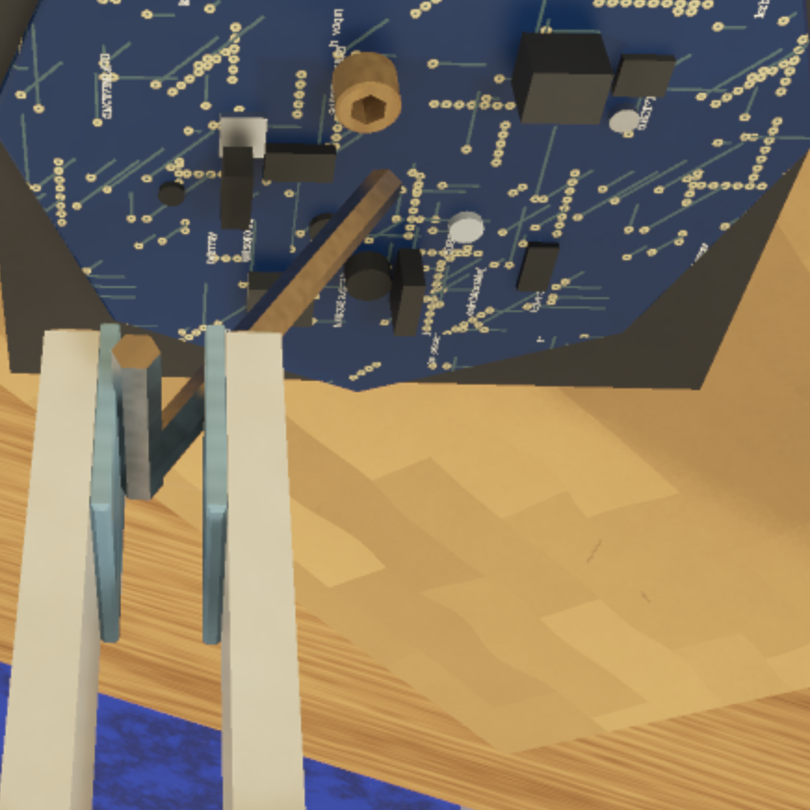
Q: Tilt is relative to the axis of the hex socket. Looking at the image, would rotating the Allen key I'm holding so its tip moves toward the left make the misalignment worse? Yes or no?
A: No
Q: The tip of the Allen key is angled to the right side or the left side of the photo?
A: It is angled to the right side.
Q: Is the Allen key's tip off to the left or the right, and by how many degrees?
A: The right, 33°
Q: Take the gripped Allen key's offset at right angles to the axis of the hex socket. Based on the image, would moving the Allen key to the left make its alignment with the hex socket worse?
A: No
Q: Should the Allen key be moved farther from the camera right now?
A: No
